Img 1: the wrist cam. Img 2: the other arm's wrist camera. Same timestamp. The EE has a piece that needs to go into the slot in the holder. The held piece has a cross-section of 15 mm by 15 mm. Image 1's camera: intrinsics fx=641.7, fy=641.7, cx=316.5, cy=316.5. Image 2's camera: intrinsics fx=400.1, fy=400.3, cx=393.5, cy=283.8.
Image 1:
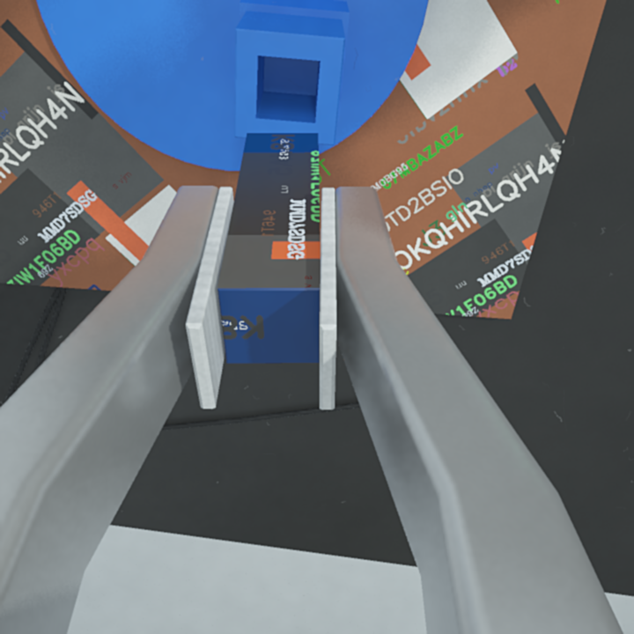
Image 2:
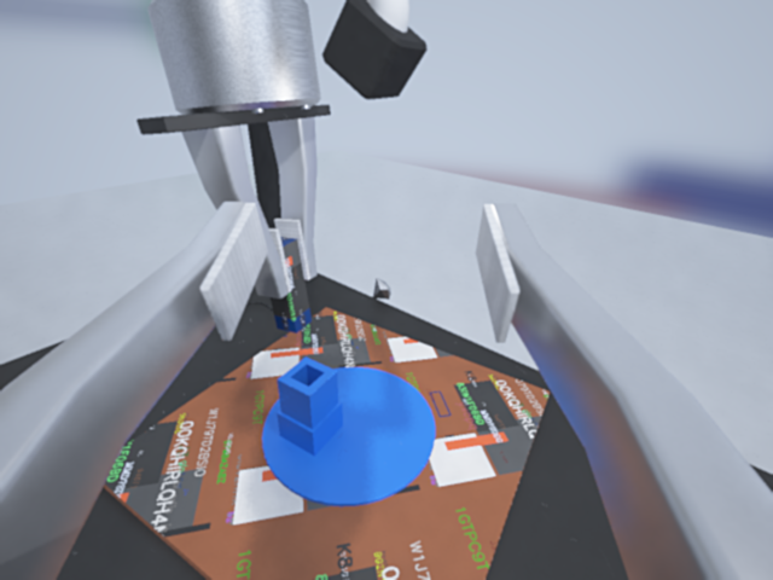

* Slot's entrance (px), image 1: (287, 90)
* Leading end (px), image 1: (283, 165)
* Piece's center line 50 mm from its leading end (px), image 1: (272, 309)
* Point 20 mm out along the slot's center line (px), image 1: (283, 112)
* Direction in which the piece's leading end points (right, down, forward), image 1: [0.00, -0.64, 0.77]
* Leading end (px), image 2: (294, 325)
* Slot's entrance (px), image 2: (307, 375)
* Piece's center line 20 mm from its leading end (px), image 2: (288, 296)
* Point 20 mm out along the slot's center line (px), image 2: (305, 350)
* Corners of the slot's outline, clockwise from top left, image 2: (289, 377), (306, 364), (324, 372), (308, 386)
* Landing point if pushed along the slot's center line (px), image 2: (299, 372)
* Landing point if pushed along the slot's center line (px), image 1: (290, 115)
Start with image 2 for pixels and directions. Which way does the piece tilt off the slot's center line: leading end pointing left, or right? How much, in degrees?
Right, 5°
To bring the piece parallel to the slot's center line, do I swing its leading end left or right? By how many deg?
Left, 5°
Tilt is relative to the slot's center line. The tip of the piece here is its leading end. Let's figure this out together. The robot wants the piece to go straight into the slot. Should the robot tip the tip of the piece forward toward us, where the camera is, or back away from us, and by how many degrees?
Back away from us, 4 degrees.
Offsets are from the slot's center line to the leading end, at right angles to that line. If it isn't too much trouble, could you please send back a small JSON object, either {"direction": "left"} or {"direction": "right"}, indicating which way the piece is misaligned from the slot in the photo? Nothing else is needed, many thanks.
{"direction": "left"}
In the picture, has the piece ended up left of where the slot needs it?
Yes
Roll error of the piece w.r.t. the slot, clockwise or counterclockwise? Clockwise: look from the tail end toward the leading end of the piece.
Counterclockwise
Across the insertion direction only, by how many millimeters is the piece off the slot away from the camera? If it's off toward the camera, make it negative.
+4 mm
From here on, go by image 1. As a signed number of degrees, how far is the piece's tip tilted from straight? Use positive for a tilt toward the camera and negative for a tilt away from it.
+6°
